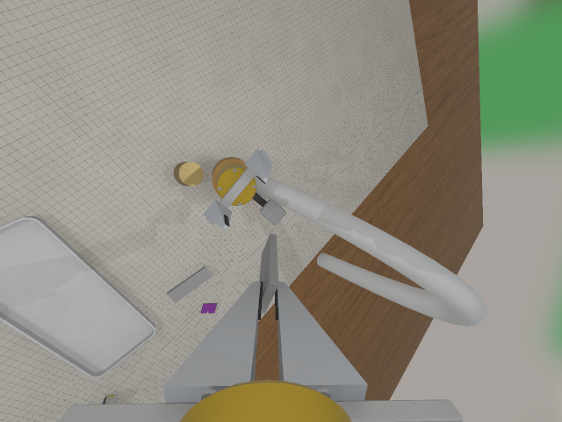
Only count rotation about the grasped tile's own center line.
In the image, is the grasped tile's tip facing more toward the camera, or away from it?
away

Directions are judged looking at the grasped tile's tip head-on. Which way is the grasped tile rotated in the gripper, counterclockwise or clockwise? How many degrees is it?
21° counterclockwise
